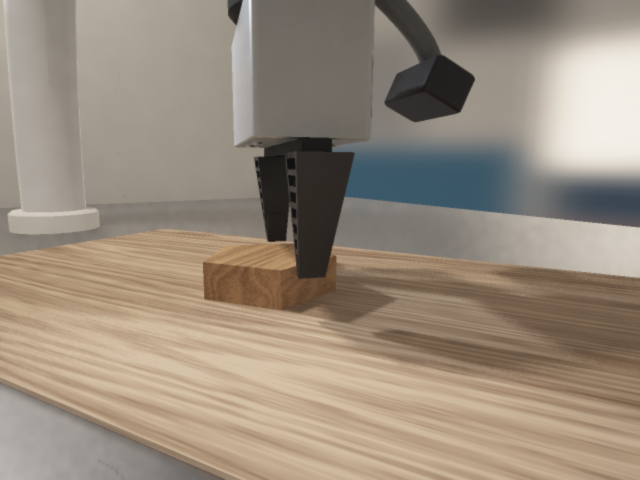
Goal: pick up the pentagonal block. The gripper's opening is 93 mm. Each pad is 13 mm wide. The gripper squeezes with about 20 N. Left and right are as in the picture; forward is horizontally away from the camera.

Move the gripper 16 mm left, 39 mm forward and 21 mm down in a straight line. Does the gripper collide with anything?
Yes
